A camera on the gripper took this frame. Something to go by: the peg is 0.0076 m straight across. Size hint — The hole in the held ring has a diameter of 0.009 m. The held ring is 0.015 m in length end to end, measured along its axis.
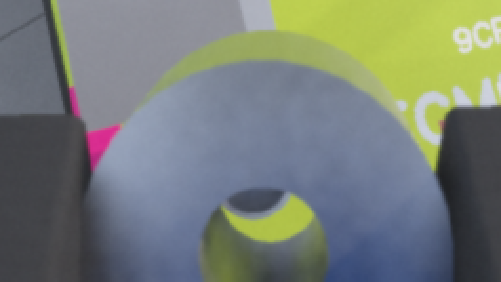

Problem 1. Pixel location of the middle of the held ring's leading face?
(269, 186)
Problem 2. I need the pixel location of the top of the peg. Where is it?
(253, 176)
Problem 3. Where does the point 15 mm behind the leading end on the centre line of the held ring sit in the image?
(263, 252)
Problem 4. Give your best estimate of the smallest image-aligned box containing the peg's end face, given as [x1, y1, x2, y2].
[218, 139, 288, 213]
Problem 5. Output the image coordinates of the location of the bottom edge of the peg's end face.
(253, 213)
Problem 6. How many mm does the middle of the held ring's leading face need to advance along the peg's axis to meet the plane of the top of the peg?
Hard to tell when looking along the axis: probably 0 to 4 mm. A side view would help.
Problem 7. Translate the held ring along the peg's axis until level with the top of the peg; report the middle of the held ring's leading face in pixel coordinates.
(269, 183)
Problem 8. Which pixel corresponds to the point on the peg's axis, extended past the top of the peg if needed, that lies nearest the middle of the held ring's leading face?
(253, 179)
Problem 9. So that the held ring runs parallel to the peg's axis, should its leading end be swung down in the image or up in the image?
Down
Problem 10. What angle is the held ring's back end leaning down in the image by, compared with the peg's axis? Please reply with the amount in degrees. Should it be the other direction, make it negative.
2
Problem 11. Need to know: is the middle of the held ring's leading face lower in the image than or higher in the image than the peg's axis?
Lower
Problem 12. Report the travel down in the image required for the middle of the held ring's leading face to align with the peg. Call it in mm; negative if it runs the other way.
-0.6
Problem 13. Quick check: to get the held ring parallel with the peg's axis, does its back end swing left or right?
Right
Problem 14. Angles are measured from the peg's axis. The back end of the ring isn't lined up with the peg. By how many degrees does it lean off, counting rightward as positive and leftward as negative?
-3°
